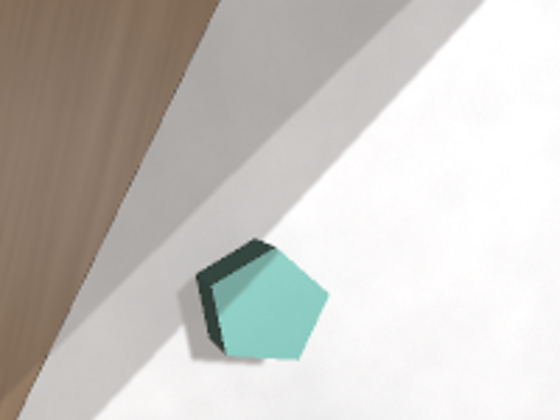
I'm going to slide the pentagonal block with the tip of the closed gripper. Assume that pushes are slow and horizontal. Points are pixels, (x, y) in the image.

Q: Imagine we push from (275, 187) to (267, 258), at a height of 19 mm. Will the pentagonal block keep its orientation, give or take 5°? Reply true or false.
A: true
